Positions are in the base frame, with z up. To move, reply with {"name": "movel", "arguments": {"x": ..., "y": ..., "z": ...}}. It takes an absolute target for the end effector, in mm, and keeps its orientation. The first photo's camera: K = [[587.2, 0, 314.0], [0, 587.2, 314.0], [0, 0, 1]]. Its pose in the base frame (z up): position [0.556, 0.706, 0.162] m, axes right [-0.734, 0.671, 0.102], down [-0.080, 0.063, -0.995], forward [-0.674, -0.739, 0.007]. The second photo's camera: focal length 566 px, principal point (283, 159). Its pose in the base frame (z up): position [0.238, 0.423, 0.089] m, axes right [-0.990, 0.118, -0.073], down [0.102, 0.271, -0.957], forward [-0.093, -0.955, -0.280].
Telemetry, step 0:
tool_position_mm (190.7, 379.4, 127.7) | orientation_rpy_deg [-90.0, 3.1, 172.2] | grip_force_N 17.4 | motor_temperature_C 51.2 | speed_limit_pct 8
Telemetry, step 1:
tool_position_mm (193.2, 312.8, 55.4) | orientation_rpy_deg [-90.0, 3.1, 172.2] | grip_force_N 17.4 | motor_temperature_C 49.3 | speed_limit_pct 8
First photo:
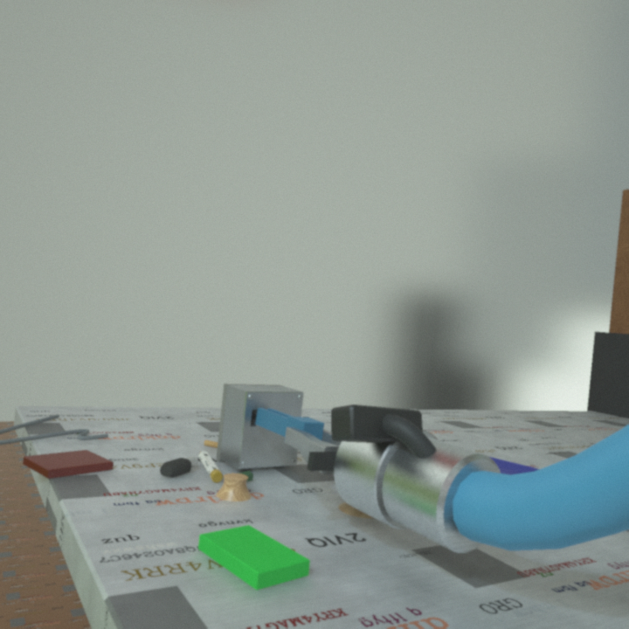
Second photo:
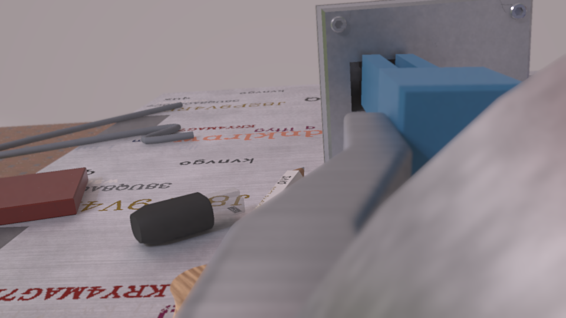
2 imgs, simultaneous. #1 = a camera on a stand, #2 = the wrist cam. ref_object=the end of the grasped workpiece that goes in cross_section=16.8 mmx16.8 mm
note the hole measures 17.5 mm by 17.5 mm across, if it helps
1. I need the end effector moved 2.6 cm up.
{"name": "movel", "arguments": {"x": 193.2, "y": 312.8, "z": 81.4}}
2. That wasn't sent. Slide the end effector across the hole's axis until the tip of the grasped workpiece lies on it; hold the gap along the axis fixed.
{"name": "movel", "arguments": {"x": 196.3, "y": 312.4, "z": 52.8}}
